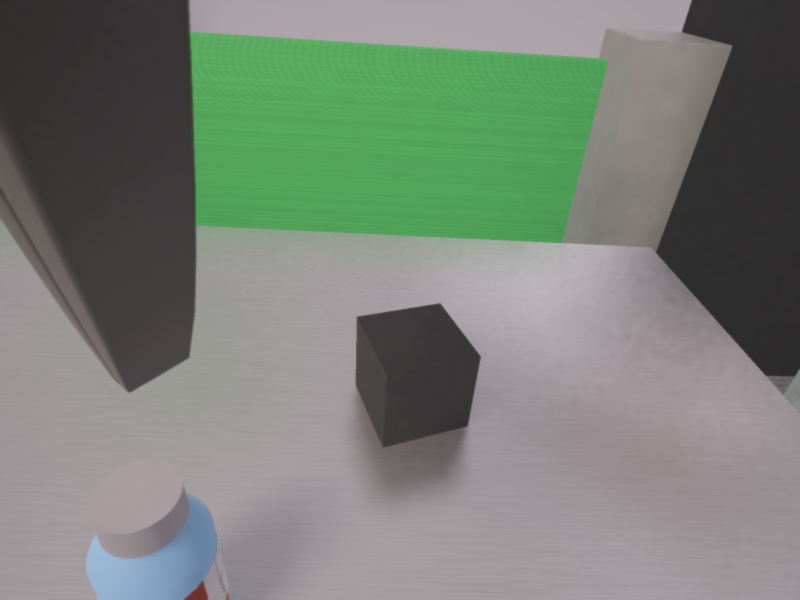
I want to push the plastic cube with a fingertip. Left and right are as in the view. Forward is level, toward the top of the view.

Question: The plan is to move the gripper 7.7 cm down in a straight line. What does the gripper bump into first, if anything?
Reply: Nothing
